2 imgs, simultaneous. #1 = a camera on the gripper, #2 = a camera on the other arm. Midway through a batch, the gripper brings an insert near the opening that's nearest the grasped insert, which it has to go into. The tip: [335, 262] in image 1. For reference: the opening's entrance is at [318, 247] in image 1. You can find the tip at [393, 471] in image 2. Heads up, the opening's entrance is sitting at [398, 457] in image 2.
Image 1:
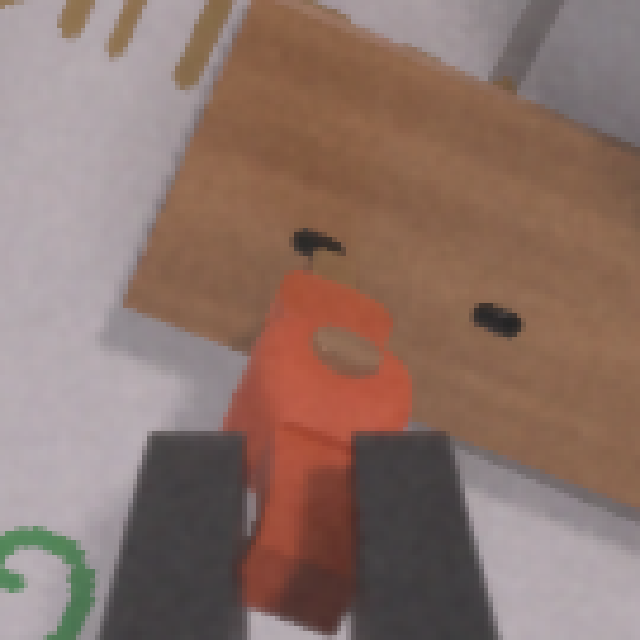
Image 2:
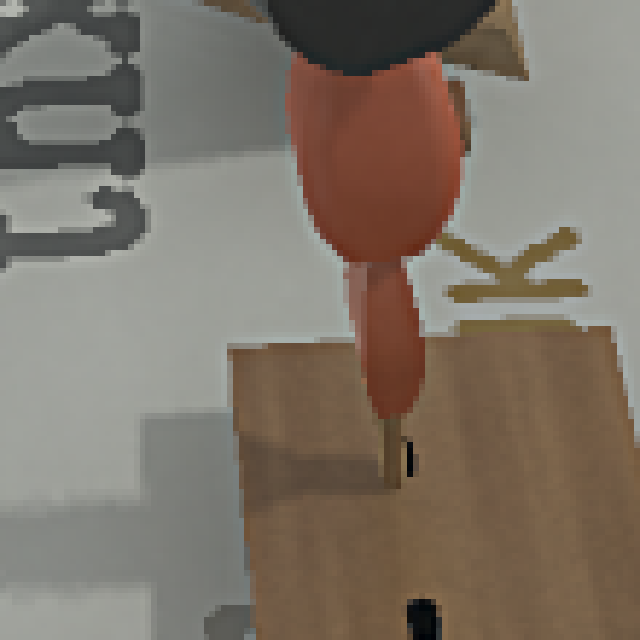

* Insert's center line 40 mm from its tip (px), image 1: [300, 541]
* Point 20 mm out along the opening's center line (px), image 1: [326, 355]

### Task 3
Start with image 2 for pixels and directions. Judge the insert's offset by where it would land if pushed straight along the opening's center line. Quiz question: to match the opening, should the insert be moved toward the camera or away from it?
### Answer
Away from it

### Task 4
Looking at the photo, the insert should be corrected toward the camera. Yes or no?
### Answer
No
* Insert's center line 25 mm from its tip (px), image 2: [373, 139]

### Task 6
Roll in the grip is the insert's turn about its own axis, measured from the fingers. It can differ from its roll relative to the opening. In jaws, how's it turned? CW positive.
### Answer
+21°

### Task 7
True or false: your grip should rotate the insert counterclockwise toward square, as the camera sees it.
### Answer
True

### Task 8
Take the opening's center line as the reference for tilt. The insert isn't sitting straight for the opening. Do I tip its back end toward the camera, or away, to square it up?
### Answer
Toward

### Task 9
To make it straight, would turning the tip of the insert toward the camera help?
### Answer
No
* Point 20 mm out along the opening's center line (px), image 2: [402, 210]
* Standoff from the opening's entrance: 0 mm

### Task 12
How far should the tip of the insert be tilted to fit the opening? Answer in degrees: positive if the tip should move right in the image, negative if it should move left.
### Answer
-3°
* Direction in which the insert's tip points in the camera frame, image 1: [0.07, -0.39, 0.92]
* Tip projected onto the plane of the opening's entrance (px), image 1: [334, 261]
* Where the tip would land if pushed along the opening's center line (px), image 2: [393, 474]

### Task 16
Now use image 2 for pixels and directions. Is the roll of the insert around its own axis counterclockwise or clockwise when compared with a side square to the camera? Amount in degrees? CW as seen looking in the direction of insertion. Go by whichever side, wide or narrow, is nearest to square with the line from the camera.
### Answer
Unclear from this view: probably between 1° clockwise and 35° counterclockwise. I'd look again from closer, or from another side.
